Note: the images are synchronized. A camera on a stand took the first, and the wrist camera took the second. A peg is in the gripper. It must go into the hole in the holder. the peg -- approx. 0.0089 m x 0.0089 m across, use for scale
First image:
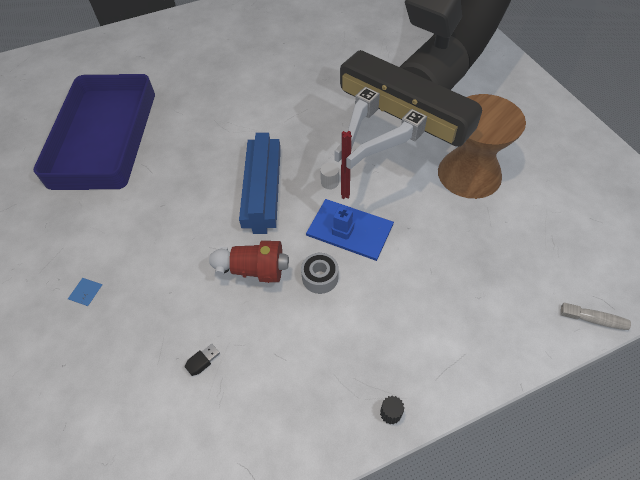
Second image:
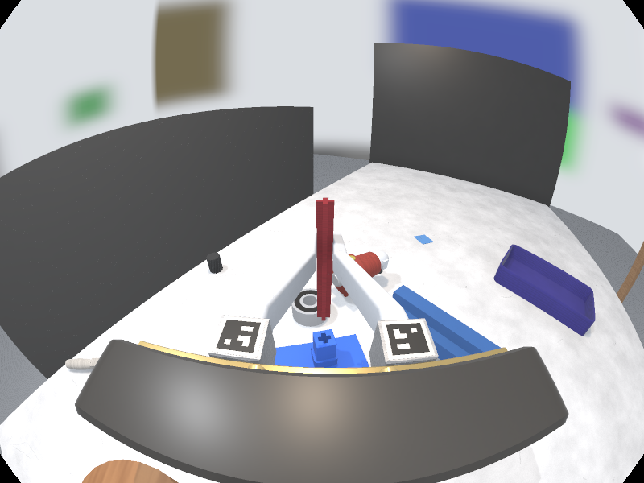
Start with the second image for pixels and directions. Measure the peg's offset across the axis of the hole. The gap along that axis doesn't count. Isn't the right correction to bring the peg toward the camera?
No

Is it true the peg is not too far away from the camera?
Yes

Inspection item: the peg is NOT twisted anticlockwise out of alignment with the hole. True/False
True

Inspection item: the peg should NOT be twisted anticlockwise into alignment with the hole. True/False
False
